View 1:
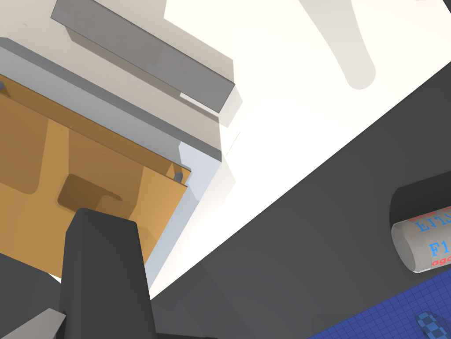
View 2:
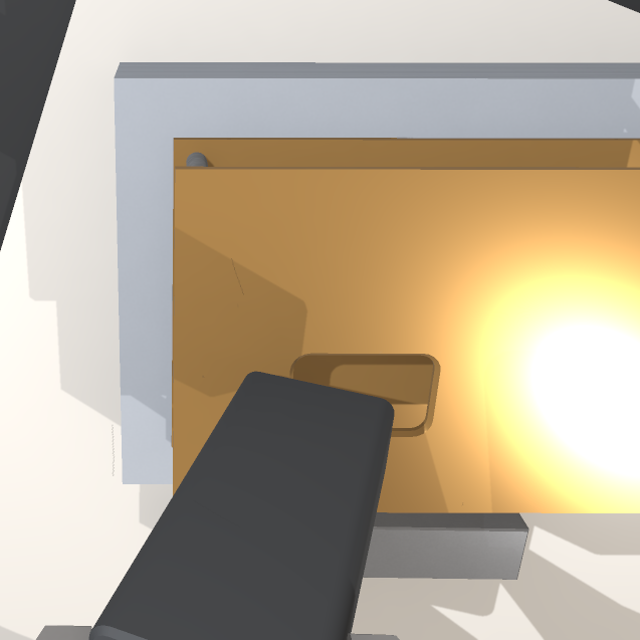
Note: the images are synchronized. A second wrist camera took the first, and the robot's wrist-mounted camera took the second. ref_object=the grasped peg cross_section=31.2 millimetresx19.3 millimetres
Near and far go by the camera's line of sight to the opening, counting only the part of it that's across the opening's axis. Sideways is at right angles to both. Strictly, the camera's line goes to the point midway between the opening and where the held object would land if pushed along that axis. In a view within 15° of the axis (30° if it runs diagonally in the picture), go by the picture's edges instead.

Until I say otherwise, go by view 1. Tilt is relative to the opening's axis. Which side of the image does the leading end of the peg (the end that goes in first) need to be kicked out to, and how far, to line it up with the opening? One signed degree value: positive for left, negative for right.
-21°
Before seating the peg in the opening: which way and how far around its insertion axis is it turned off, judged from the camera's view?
clockwise 2°
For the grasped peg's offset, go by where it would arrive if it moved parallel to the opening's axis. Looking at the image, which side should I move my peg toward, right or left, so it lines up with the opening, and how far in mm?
Left, 14.0 mm
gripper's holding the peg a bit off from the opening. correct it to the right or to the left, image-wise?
to the left
